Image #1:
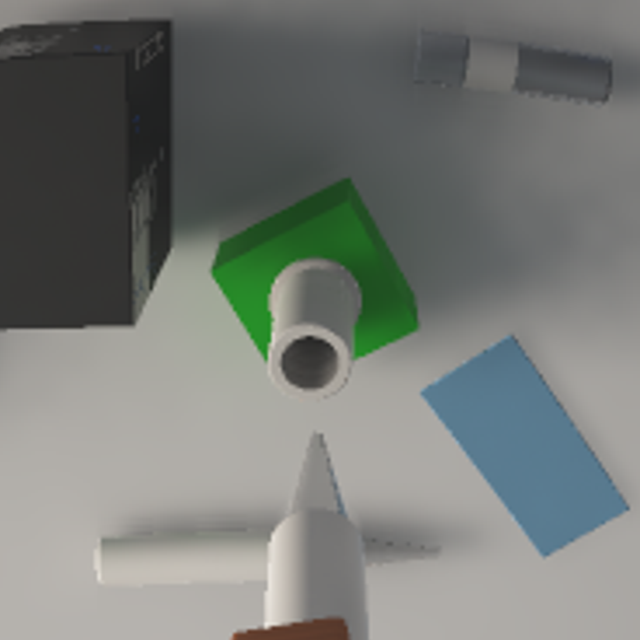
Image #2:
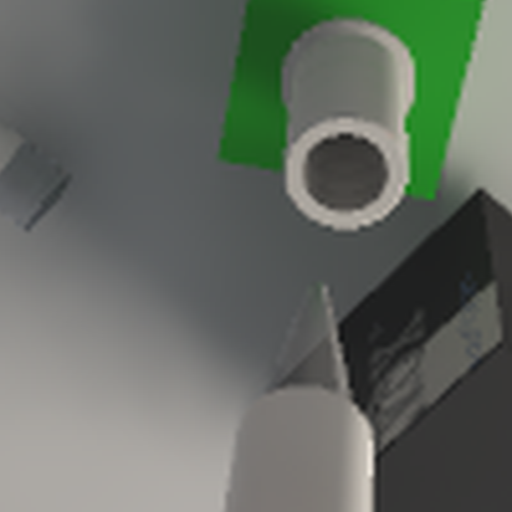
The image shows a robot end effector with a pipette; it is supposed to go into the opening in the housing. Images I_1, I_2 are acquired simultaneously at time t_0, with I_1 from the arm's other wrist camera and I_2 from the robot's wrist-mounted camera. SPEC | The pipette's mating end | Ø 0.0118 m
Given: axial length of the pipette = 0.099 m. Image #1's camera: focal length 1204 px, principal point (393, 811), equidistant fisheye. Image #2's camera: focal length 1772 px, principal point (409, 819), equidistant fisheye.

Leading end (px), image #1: (316, 438)
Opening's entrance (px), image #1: (309, 363)
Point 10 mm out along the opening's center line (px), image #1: (308, 381)
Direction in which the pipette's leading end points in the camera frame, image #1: [-0.05, -0.69, 0.72]
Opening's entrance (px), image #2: (345, 173)
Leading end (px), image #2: (317, 290)
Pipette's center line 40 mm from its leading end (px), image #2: (303, 451)
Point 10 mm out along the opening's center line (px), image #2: (344, 200)
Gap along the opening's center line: 40 mm
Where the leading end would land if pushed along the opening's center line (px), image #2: (324, 169)
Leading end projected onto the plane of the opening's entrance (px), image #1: (322, 357)
